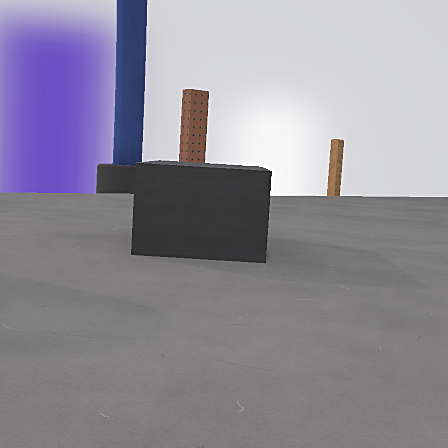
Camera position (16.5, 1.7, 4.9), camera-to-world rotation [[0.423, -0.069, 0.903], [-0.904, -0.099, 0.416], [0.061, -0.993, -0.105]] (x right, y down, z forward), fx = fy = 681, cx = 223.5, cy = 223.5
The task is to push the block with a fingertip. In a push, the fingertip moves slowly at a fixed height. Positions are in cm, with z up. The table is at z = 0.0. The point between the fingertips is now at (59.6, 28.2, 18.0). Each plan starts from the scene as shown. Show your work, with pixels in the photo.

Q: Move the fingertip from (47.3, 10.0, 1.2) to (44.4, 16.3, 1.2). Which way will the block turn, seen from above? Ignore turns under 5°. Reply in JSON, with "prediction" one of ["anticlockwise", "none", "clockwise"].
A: Center of mass: (205, 204)
Path: (339, 239) to (188, 230)
Looking along the push, its line passes 4.0 cm left of the center of mass.
Pushing on the left turns it clockwise.
Answer: {"prediction": "clockwise"}

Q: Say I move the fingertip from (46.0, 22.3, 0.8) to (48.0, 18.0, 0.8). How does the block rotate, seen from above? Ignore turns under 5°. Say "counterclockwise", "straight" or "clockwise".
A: Center of mass: (205, 204)
Path: (102, 222) to (192, 228)
Looking along the push, its line passes 0.1 cm right of the center of mass.
That leaves almost no lever to turn it.
Answer: straight

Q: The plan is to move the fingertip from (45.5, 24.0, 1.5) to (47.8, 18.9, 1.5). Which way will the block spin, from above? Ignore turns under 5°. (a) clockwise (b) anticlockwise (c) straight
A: Center of mass: (205, 204)
Path: (68, 207) to (175, 214)
Looking along the push, its line passes 0.1 cm left of the center of mass.
That leaves almost no lever to turn it.
Answer: c

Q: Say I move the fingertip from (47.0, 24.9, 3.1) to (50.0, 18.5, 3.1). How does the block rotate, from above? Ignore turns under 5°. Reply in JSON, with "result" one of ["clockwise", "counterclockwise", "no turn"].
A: Center of mass: (205, 204)
Path: (75, 176) to (203, 183)
Looking along the push, its line passes 1.9 cm left of the center of mass.
Pushing on the left turns it clockwise.
Answer: {"result": "clockwise"}
